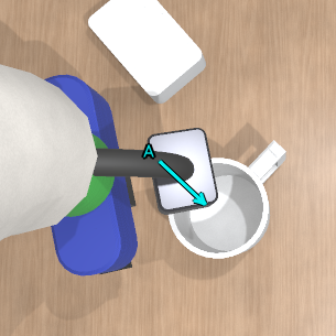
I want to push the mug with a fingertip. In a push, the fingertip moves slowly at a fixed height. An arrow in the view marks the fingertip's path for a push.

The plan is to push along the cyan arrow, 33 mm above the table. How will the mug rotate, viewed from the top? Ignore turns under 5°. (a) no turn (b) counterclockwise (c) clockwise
b
